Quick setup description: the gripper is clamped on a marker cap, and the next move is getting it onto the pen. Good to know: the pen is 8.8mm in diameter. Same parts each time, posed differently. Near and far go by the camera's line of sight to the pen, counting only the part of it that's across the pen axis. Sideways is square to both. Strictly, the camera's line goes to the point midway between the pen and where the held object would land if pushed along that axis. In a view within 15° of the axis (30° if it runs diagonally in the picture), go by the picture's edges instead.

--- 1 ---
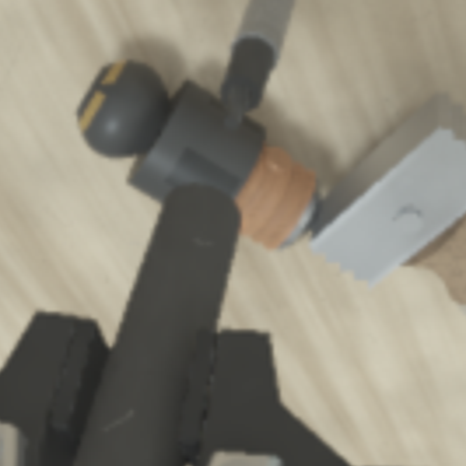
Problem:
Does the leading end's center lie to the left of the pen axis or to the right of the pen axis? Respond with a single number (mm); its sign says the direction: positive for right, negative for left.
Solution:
0.0
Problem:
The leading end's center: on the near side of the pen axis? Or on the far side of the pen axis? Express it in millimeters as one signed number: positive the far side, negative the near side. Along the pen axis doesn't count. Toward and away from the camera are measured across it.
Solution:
0.0
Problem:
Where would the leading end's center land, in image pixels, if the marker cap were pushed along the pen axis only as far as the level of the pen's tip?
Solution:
(231, 123)

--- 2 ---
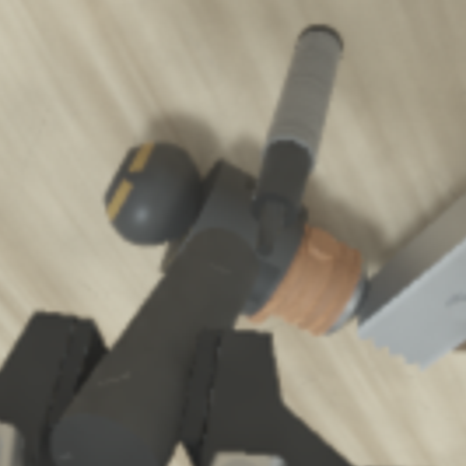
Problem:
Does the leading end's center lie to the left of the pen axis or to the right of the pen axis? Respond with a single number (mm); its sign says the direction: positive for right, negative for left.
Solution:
-5.8
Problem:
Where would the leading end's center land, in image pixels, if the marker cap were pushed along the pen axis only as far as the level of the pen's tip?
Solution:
(226, 246)

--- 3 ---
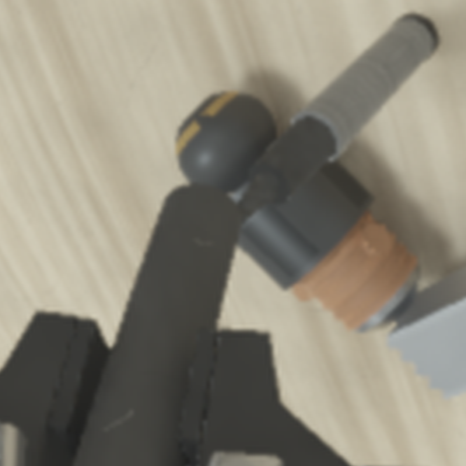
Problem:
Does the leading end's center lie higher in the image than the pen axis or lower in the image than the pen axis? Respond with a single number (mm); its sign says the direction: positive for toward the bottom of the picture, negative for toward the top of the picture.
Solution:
-3.9
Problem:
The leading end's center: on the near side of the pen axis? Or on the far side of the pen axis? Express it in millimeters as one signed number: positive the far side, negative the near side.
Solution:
0.9
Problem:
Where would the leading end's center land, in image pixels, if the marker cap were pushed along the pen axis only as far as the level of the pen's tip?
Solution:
(214, 202)

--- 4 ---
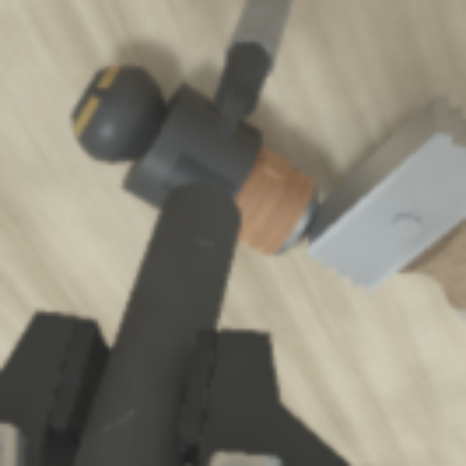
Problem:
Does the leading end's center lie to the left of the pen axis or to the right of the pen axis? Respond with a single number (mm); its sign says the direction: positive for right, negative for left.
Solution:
0.5
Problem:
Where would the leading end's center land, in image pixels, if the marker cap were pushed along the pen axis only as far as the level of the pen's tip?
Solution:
(228, 130)

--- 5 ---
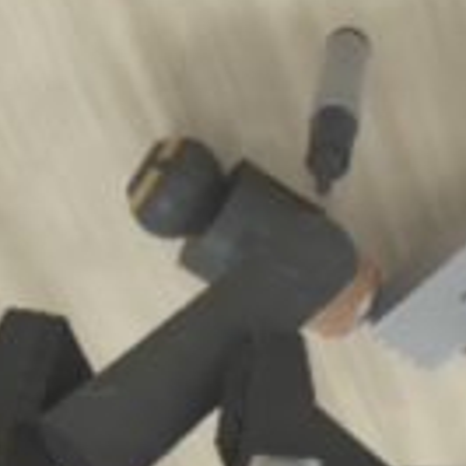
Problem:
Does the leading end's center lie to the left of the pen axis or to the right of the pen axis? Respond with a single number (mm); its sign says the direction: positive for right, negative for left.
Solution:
1.7
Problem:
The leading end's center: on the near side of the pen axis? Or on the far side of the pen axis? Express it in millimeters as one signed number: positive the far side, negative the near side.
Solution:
-1.0
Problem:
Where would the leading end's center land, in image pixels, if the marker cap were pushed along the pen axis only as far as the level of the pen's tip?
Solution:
(334, 185)

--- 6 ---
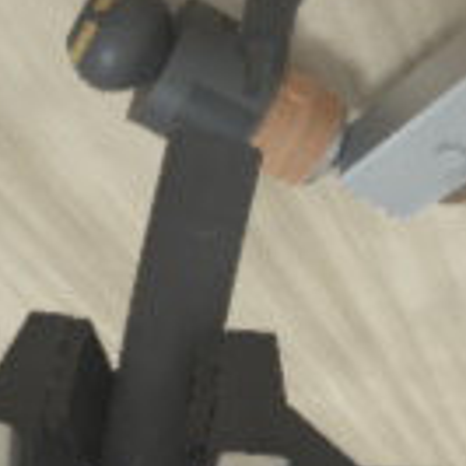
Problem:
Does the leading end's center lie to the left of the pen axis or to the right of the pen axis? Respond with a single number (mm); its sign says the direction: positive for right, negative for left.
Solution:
-3.0
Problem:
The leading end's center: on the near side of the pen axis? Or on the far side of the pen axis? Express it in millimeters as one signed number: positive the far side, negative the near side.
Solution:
-2.1
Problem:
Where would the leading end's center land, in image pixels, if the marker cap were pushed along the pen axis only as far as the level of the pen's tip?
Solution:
(233, 75)
